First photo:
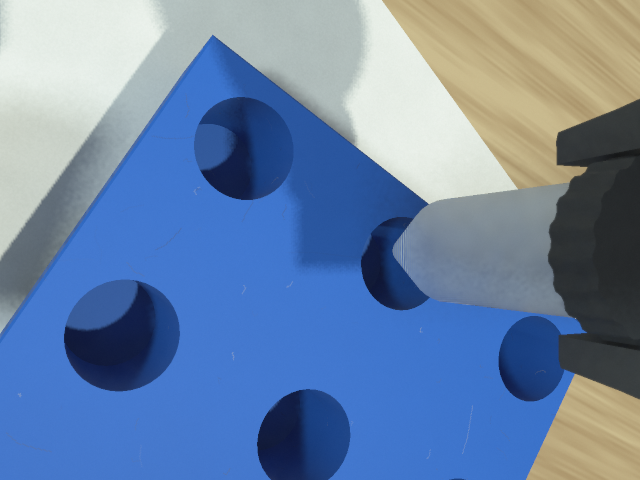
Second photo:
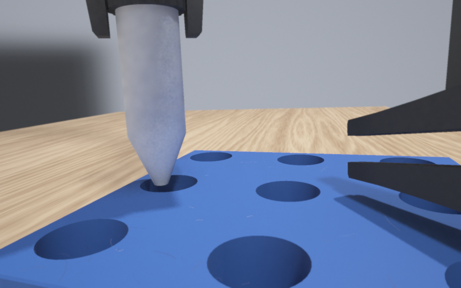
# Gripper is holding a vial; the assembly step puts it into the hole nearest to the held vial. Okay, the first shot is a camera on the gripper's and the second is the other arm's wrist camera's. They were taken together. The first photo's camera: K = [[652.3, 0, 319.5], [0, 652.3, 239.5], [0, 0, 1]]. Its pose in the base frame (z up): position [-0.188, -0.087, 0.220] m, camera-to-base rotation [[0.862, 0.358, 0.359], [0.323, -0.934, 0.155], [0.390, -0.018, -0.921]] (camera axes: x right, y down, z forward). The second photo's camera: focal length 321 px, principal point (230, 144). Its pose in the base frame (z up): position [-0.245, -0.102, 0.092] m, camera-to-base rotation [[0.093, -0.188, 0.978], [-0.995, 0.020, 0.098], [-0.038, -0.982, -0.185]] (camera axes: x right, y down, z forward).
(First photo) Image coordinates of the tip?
(402, 250)

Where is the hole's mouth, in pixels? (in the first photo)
(402, 263)

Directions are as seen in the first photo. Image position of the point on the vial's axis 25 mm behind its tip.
(448, 250)

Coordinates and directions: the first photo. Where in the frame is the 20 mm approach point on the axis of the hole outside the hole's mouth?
(438, 264)

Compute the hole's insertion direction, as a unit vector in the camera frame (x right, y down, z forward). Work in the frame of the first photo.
[-0.39, 0.02, 0.92]

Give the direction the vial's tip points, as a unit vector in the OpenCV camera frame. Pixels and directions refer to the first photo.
[-0.39, 0.02, 0.92]

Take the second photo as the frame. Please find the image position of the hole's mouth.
(169, 182)

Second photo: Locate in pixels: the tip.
(161, 183)

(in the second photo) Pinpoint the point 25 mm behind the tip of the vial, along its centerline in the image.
(157, 135)

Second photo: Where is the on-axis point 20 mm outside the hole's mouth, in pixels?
(166, 144)

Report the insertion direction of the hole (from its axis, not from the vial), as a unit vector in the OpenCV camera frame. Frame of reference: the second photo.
[0.04, 0.98, 0.18]

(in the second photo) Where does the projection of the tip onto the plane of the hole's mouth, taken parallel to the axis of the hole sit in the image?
(161, 183)

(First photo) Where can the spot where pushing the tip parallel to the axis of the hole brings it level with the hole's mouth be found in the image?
(402, 250)

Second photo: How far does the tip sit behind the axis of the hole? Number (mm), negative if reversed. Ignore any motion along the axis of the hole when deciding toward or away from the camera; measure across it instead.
-0.4

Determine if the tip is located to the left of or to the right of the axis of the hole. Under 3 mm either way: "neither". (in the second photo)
Left

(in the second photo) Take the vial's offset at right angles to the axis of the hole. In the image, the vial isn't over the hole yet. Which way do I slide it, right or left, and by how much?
Right, 3.9 mm
